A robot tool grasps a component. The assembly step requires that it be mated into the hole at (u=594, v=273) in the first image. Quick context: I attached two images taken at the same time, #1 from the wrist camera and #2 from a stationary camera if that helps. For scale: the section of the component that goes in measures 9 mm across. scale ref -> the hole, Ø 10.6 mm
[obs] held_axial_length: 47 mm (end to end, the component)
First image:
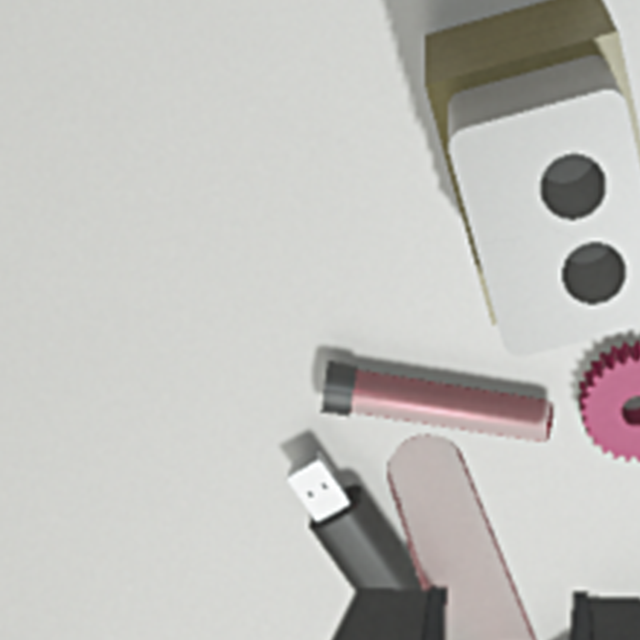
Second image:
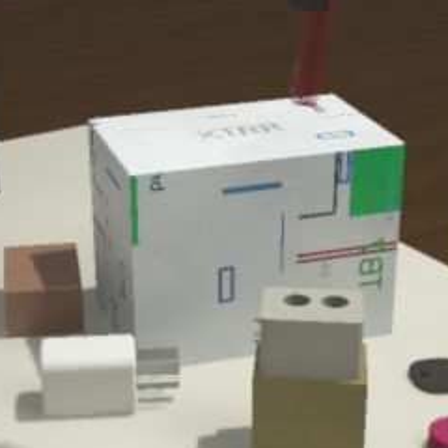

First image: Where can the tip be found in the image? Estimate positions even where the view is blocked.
(424, 465)
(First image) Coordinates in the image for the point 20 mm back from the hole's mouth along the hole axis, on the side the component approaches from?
(605, 317)
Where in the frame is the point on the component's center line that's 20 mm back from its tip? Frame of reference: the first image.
(459, 563)
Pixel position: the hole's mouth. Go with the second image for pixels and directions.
(335, 301)
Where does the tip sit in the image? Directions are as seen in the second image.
(303, 104)
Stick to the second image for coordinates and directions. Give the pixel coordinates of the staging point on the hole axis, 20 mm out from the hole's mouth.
(337, 253)
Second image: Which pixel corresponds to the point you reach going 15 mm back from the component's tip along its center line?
(311, 59)
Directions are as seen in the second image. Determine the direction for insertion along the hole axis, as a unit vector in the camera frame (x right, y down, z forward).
[0.02, 0.91, 0.42]
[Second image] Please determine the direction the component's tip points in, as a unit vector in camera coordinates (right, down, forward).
[-0.14, 0.95, 0.29]
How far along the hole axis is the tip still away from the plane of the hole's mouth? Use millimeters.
85 mm
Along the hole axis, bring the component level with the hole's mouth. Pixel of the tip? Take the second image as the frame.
(296, 329)
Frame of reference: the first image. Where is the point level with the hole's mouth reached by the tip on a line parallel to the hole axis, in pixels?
(425, 231)
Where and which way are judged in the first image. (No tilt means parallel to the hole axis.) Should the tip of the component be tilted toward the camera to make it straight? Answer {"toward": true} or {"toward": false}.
{"toward": false}
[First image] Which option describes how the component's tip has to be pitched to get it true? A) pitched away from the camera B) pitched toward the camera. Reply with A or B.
A
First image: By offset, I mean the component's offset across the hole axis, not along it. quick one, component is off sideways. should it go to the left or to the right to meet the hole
to the right
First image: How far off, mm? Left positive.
26 mm
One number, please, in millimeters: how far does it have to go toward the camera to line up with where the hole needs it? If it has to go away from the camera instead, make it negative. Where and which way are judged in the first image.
-11 mm
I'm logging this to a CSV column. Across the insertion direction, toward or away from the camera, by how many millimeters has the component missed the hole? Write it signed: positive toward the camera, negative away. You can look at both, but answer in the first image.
11
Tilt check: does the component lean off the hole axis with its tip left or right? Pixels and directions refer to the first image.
Left
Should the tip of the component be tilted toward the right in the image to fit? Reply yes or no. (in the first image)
yes
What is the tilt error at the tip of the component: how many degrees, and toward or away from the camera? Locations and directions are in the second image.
9° toward the camera
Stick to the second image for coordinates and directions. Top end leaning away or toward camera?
away
